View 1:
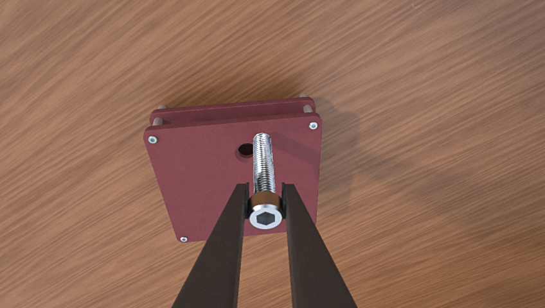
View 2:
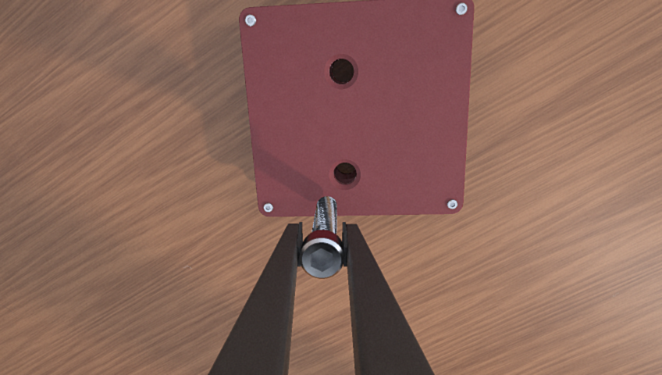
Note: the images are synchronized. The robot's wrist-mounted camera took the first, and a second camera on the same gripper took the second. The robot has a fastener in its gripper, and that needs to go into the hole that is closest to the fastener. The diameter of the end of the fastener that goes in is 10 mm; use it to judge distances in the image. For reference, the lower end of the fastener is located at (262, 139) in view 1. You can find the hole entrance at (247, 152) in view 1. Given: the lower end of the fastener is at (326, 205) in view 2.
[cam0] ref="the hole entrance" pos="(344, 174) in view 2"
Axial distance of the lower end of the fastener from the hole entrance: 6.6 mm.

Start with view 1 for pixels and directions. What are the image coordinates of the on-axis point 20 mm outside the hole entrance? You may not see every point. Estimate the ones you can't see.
(249, 174)
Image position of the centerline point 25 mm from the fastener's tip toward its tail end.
(263, 169)
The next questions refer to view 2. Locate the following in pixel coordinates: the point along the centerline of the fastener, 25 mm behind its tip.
(324, 225)
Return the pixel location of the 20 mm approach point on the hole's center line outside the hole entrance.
(343, 187)
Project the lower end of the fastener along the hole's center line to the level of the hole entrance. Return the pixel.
(327, 201)
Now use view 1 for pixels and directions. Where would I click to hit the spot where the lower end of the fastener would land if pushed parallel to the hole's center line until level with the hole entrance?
(261, 133)
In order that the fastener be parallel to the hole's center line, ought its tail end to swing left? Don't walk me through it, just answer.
No
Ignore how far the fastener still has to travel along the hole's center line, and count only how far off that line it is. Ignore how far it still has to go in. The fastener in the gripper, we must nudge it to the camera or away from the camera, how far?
Away from the camera, 13.1 mm.
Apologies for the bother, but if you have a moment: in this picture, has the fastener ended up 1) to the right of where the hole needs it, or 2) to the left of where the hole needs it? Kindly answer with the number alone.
1
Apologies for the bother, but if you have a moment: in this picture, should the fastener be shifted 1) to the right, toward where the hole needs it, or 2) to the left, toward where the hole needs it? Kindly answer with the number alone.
2
